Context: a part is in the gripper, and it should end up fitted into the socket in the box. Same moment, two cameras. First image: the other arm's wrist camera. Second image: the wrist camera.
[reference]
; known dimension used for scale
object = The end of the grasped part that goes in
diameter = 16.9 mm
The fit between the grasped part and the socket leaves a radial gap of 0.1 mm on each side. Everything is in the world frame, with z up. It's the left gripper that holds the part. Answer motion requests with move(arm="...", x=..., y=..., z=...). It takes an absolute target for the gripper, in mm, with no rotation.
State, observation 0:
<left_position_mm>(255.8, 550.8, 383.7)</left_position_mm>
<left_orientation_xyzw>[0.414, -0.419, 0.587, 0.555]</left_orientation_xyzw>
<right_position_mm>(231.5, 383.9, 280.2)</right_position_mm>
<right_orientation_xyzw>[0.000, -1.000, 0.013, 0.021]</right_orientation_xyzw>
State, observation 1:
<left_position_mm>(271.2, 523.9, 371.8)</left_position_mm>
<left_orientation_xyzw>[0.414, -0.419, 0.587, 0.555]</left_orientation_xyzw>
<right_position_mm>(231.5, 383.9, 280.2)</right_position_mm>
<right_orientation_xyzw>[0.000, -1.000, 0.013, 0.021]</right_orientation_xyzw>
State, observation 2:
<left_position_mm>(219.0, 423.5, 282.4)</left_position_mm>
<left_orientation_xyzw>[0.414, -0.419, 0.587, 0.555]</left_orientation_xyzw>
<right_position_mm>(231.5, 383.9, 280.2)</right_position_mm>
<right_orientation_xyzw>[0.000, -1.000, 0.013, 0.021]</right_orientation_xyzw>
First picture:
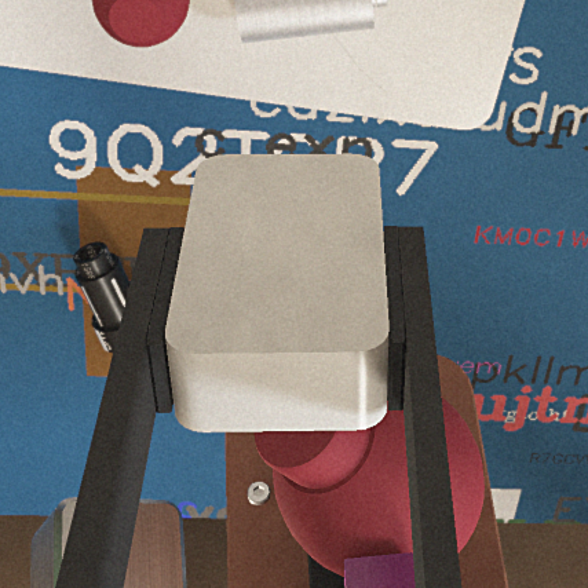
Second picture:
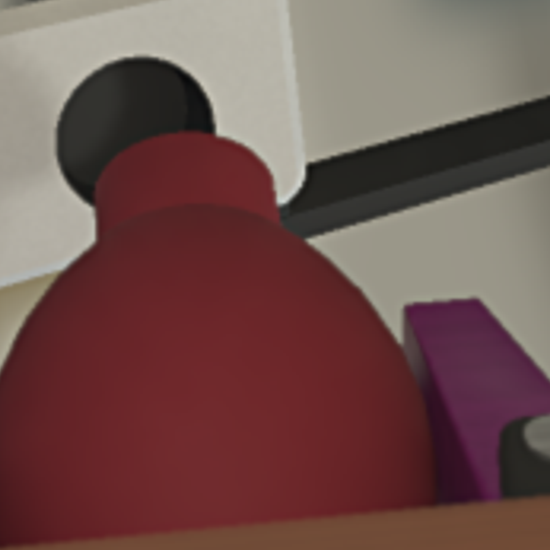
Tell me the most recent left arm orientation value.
[0.414, -0.419, 0.587, 0.555]
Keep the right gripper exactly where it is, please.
move(arm="right", x=231.5, y=383.9, z=280.2)
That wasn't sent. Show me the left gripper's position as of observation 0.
(255.8, 550.8, 383.7)
